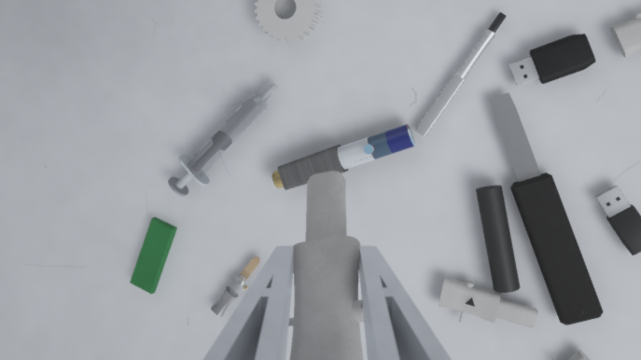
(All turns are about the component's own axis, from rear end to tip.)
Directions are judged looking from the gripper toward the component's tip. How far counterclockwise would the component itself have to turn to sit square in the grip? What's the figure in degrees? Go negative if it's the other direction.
-20.7
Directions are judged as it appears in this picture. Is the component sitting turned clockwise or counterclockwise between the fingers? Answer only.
counterclockwise
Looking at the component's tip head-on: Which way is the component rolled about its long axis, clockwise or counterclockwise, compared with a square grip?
clockwise
